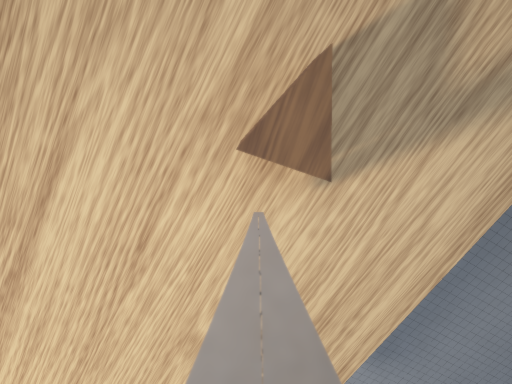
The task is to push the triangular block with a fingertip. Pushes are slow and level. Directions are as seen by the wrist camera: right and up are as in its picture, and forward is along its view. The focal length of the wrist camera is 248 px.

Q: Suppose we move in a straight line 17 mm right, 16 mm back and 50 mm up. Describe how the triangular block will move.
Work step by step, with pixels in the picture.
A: The push goes from [258, 220] to [287, 142].
In the picture, it goes mostly up.
The center of mass is at [293, 126].
The push's line passes through the center of mass.
Pushing up, through the center of mass, slides it with almost no turn.
Answer: It slides along with almost no turn.
